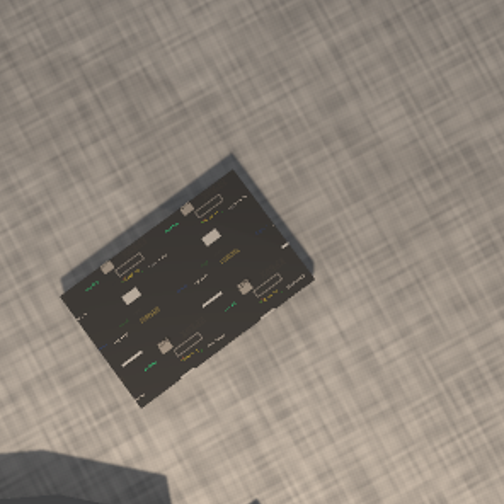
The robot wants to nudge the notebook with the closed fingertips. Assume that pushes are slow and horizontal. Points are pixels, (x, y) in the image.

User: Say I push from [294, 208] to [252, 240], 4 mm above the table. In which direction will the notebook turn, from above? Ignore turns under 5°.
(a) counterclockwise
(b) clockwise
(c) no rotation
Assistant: c
